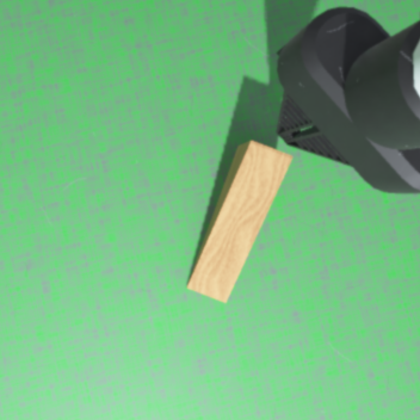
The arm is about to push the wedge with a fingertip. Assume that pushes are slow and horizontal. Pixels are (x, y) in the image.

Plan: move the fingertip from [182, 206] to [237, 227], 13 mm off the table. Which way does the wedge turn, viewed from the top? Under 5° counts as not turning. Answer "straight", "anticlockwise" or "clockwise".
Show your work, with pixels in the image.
In the image, it goes mostly right.
The center of mass is at [243, 202].
The push's line passes below the center of mass.
Pushing right, below the center of mass, turns it counterclockwise.
Answer: anticlockwise
